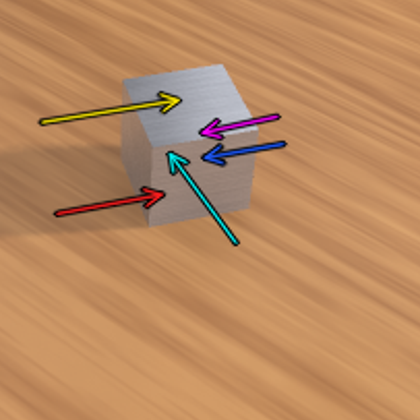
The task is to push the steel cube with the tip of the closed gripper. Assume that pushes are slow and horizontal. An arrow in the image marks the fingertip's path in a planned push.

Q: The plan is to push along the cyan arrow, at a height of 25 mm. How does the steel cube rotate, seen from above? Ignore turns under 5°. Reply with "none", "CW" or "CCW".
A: CW
